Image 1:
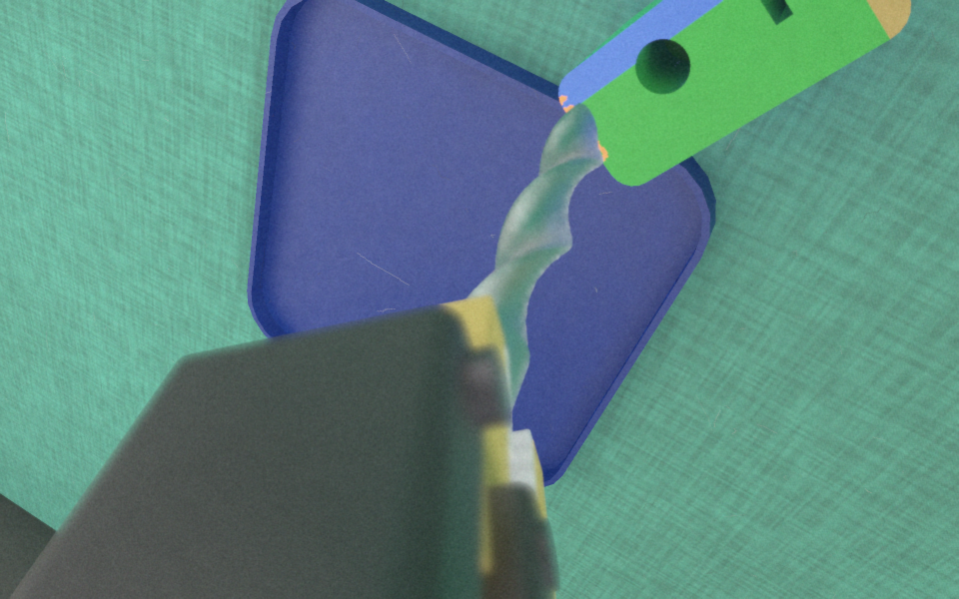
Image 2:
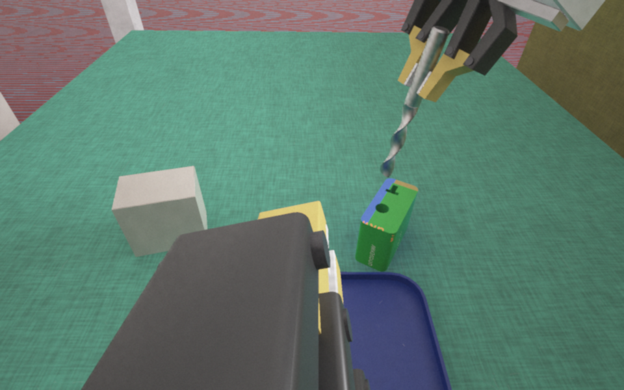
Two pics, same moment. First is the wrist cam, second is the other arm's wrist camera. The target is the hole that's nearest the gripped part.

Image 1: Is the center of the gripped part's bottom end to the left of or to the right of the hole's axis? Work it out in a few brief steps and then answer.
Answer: Leading end at (584, 130), hole at (662, 67)
Gap along the axis ≈ 40.8 mm
Pushed straight in, it lands at (641, 67)
Its miss has a component of 21.2 px to the left
Scale that way ≈ 4.45 px/mm
Offset = 21.2 / 4.45 = 4.8 mm
Final answer: left

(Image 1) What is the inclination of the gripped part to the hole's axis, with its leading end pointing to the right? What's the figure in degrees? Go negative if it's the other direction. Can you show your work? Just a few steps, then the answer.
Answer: Leading end at (584, 130)
50 mm back along its center line: (513, 288)
If it were straight, that would be at (466, 261)
The difference has a component of 47.2 px to the right
At about 7.07 px/mm, that's 47.2 / 7.07 = 6.7 mm
Its rear end leans asin(6.7 / 50) = 8° that way, so its leading end points to the left
Final answer: -8

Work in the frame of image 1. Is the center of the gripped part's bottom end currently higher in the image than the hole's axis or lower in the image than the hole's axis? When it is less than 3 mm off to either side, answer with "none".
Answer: none

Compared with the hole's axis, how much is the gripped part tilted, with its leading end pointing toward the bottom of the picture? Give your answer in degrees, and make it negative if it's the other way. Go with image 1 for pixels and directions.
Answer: -3
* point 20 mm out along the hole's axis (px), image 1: (639, 95)
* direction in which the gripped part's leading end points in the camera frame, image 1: [0.30, -0.60, 0.75]
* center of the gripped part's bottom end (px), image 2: (384, 173)
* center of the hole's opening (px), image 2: (382, 208)
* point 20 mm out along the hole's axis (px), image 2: (385, 191)
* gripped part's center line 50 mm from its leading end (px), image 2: (405, 119)
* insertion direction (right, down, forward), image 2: [-0.02, 0.75, 0.66]
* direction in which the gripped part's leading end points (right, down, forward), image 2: [-0.16, 0.73, 0.67]
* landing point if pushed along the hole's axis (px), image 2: (377, 209)
